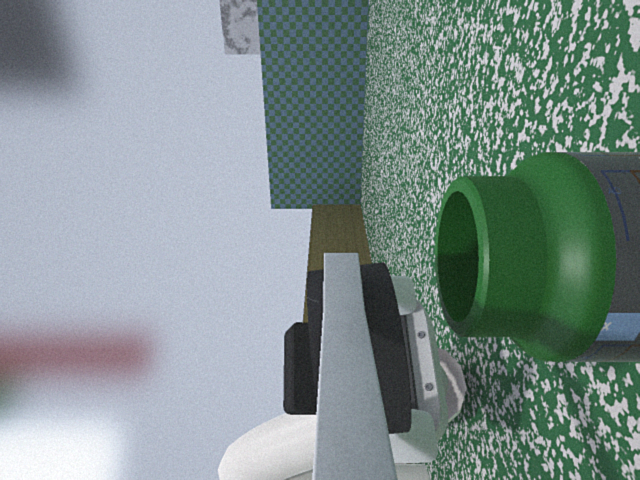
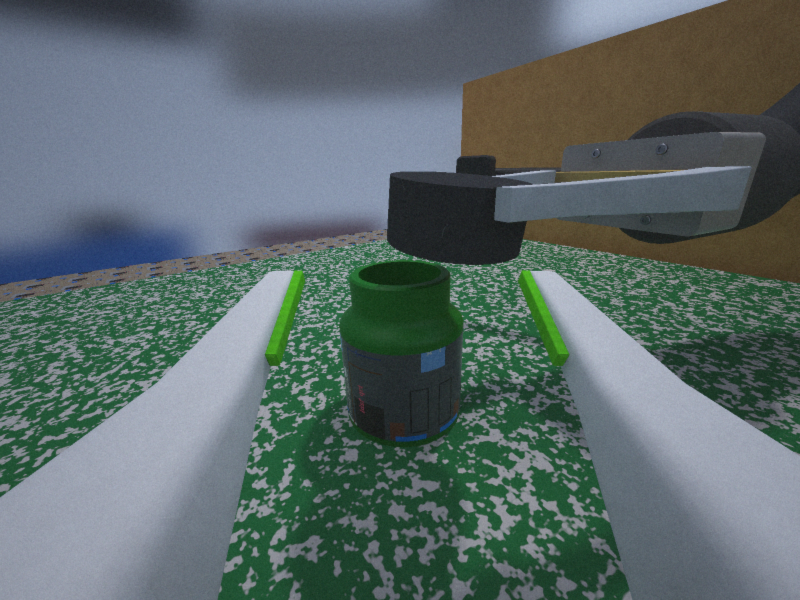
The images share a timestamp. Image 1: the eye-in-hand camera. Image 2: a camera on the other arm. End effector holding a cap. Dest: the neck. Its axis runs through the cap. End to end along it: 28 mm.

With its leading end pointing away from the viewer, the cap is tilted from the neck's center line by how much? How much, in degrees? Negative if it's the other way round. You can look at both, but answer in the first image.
-2.3

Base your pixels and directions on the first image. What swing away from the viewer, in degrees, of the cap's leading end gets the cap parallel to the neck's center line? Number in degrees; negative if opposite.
2.3

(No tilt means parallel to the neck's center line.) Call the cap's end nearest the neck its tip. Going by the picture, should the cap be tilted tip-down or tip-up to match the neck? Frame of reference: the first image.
tip-down

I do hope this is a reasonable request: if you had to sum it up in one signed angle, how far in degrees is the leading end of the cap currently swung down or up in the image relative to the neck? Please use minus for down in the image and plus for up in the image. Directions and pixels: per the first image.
+6.6°

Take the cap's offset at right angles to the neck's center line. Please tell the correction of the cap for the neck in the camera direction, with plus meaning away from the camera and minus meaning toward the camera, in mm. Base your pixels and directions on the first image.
-12.2 mm

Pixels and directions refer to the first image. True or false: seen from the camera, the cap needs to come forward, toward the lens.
True

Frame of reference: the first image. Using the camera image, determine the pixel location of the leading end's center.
[394, 343]

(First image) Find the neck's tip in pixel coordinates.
[454, 256]

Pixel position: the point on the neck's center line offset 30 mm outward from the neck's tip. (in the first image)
[366, 256]

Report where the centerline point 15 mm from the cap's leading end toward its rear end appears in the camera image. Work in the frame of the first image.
[352, 347]

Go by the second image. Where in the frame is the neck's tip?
[399, 272]

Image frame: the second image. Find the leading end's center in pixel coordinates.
[451, 242]

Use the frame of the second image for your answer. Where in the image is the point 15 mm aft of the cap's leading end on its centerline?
[456, 209]

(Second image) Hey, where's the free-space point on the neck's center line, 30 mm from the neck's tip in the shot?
[397, 214]

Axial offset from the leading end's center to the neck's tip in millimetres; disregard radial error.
19.3 mm

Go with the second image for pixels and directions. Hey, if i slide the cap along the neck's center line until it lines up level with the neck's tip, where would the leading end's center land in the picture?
[450, 283]

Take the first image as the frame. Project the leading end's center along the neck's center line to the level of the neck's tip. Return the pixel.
[447, 343]
